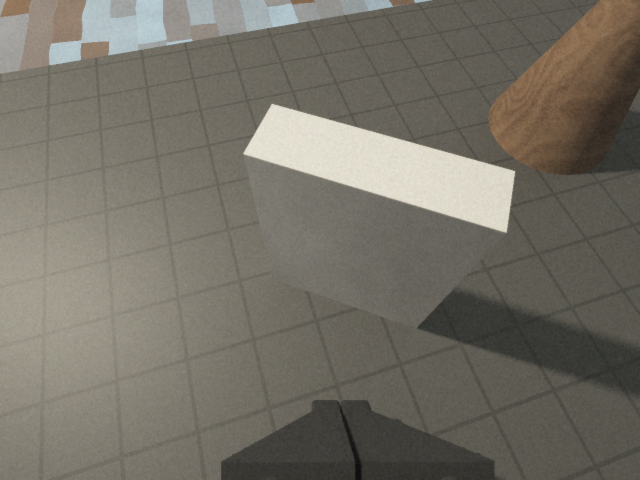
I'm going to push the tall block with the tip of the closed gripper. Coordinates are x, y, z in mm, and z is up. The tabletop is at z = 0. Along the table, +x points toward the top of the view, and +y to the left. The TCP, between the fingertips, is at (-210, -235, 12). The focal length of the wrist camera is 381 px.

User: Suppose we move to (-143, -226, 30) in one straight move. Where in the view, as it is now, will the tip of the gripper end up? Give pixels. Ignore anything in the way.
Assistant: (317, 218)

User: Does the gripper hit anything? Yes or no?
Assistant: Yes
